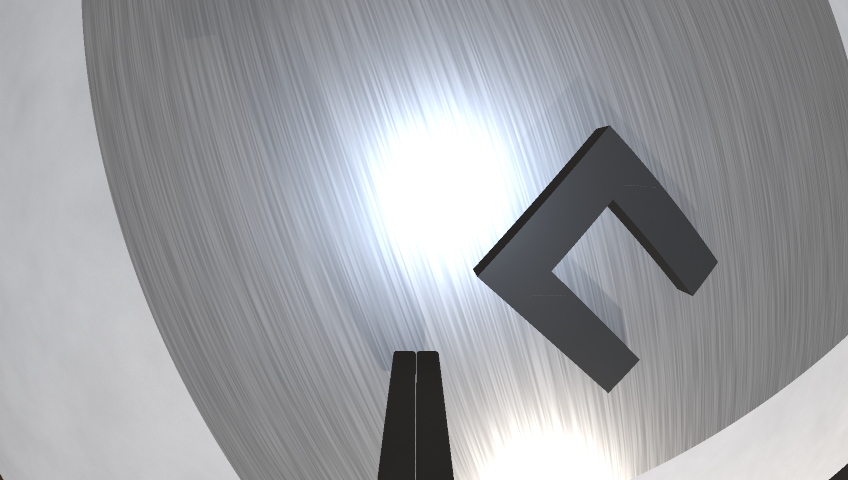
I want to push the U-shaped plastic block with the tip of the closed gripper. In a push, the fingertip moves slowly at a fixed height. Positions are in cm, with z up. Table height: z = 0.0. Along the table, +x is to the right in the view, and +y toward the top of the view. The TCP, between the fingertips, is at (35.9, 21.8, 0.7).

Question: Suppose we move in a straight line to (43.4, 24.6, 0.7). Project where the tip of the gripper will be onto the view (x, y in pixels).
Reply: (613, 300)

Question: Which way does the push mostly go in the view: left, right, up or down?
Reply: right

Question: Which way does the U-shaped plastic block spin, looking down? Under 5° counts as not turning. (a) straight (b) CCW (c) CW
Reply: b
